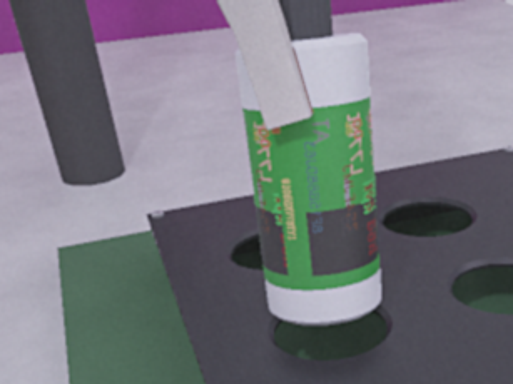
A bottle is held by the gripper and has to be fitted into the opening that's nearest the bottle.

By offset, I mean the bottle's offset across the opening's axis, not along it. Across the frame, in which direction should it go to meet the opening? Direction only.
right
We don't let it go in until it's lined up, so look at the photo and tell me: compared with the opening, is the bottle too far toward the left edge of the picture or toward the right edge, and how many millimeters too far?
Toward the left edge, 1.2 mm
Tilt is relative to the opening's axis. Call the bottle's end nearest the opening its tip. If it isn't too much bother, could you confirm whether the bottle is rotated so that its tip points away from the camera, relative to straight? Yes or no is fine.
No
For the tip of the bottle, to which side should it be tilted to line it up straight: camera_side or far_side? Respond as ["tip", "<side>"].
["tip", "far_side"]
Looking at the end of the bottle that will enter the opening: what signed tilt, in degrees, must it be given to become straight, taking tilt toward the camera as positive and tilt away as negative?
-9°
